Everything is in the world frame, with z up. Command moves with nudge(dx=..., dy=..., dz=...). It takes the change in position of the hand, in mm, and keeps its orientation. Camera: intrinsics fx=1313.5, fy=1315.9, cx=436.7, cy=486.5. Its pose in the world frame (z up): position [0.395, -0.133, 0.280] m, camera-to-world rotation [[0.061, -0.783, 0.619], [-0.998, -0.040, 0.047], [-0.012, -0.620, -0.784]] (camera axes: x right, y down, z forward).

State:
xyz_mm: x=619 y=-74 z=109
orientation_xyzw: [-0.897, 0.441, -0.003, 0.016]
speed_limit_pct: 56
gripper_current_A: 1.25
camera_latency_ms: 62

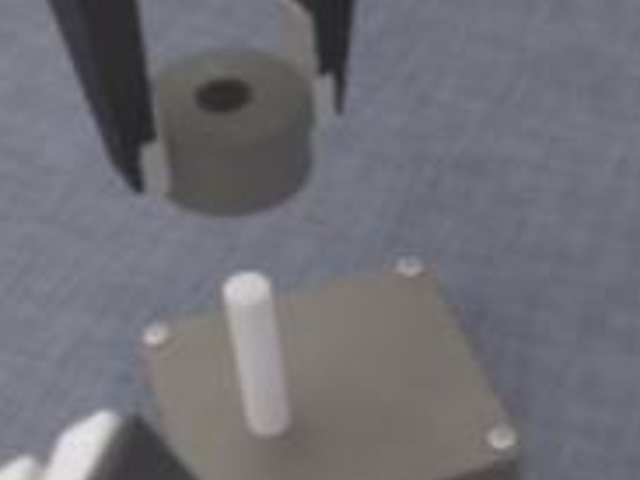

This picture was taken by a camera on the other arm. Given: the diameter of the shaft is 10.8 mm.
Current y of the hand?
-74
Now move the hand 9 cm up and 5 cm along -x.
nudge(dx=-50, dy=0, dz=90)
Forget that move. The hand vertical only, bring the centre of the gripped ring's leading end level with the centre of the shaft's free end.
nudge(dx=0, dy=0, dz=-39)
